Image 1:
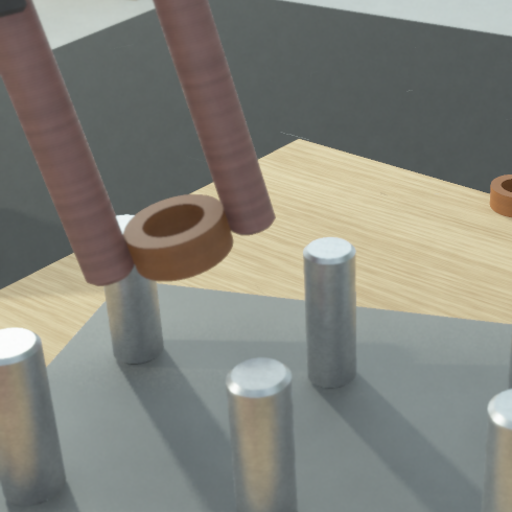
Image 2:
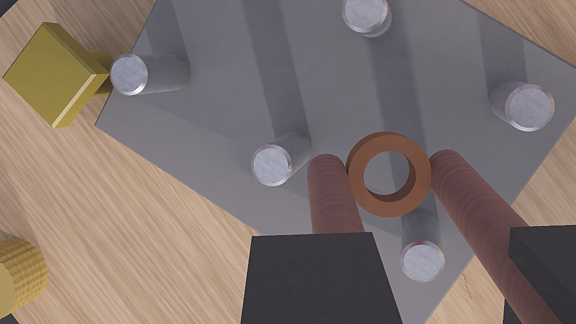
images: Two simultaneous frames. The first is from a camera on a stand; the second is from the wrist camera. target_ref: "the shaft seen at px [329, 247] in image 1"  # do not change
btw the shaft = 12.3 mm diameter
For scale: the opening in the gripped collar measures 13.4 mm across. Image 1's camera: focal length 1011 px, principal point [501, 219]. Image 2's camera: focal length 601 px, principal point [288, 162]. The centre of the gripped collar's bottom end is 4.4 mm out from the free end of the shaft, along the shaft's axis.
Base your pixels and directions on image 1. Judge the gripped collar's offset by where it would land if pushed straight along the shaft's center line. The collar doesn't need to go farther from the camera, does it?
Yes, it does.
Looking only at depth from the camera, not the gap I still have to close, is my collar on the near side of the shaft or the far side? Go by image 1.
It's on the near side.
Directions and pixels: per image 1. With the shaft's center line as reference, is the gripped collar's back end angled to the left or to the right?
Left
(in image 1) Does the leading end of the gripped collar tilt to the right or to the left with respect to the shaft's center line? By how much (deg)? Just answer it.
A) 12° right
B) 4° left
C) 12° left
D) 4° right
A
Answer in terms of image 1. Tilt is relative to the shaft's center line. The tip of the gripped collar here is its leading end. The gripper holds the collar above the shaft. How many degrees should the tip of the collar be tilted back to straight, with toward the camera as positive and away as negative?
+2°
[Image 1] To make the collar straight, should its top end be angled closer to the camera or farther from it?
It should be angled farther from the camera.
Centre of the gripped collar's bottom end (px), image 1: [185, 253]
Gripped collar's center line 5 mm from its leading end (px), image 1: [178, 234]
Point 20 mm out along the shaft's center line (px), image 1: [327, 170]
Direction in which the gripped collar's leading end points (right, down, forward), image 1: [0.13, 0.84, 0.53]
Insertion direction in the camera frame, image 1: [-0.06, 0.89, 0.46]
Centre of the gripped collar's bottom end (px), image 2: [384, 170]
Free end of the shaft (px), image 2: [270, 166]
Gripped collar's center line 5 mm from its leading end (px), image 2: [387, 173]
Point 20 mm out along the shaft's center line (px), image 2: [252, 179]
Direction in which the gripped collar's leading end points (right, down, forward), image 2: [0.00, -0.16, 0.99]
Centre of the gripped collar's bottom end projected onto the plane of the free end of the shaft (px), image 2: [385, 167]
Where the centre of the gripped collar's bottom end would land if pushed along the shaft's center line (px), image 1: [187, 270]
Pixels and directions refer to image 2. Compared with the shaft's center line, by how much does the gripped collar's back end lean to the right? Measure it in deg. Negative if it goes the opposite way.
12
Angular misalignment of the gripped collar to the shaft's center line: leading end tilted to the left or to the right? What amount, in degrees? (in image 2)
Left, 12°
